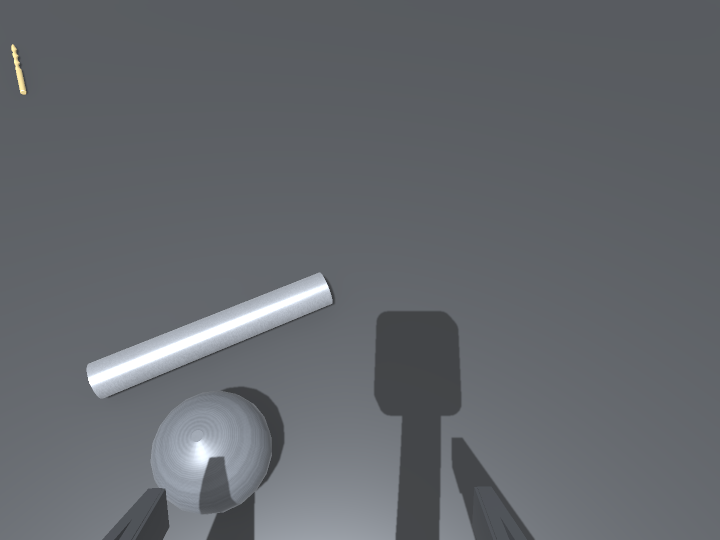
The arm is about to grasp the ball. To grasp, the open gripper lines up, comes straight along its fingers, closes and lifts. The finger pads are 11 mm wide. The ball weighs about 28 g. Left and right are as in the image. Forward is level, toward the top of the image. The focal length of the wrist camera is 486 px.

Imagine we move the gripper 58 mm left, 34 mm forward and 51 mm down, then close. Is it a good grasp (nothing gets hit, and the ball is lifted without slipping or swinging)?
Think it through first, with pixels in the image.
Open fingertips: (79, 426) and (284, 425)
Their height above the table: 30 mm
Way in: clear.
The fingers overlap it by 22 mm from their tips.
Width at the pads: 42 mm
Once gripped, the pads press on it about 15° from head-on.
Weight: about 28 g
Center of mass: (213, 450)
The pads can hold that.
Answer: Yes
